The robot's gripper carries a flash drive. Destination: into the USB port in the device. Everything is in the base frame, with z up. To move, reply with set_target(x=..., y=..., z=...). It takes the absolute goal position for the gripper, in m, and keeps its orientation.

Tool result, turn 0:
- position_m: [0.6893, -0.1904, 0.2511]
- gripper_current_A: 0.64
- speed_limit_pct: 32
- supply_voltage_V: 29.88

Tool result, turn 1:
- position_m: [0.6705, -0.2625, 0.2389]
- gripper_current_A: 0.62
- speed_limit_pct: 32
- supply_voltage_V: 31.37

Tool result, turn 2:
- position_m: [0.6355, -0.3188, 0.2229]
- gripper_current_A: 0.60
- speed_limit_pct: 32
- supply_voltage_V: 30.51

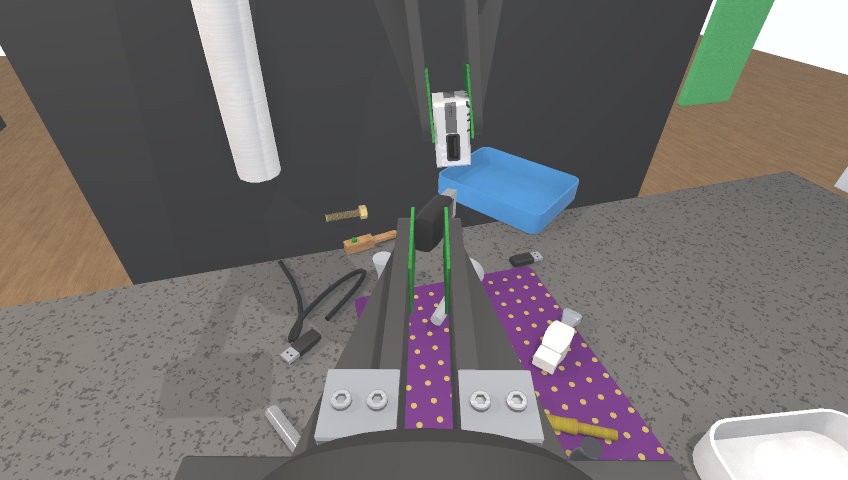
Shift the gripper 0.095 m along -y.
set_target(x=0.6355, y=-0.4138, z=0.2229)
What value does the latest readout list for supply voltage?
30.51 V
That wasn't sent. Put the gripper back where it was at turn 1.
set_target(x=0.6705, y=-0.2625, z=0.2389)
